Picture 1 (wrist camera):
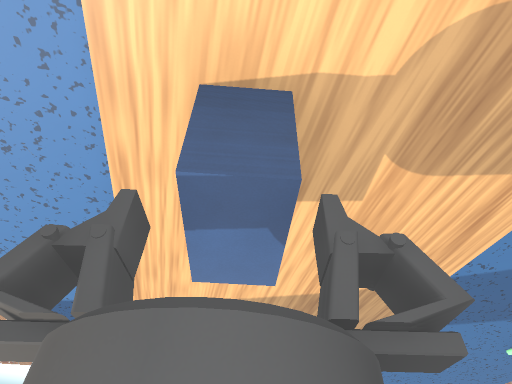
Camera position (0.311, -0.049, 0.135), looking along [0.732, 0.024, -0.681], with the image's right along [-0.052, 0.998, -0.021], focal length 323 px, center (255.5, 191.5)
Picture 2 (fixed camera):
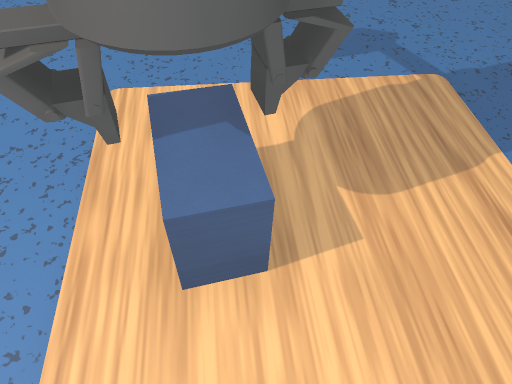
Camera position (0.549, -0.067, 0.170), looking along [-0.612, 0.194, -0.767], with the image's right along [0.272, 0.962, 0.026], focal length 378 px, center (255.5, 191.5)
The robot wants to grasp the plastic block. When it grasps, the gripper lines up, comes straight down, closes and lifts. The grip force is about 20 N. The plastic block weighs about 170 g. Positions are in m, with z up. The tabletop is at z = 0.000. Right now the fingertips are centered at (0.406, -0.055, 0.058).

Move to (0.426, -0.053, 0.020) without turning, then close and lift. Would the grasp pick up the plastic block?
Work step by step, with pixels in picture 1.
Open fingertips: (176, 178) and (305, 182)
Their height above the table: 0.020 m
Way in: clear.
The fingers overlap it by 0.037 m from their tips.
Width at the pads: 0.047 m
Once gripped, the pads press on it about 15° from head-on.
Weight: about 170 g
Center of mass: (239, 191), 0.001 m horizontally from the middle of where it's gripped
The pads can hold that.
Answer: Yes.

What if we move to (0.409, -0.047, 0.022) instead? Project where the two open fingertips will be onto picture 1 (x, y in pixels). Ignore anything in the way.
(183, 155) and (325, 158)

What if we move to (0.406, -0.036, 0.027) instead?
(205, 159) and (352, 163)

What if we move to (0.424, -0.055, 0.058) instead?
(152, 237) and (308, 241)

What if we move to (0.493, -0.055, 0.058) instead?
(174, 306) and (287, 309)
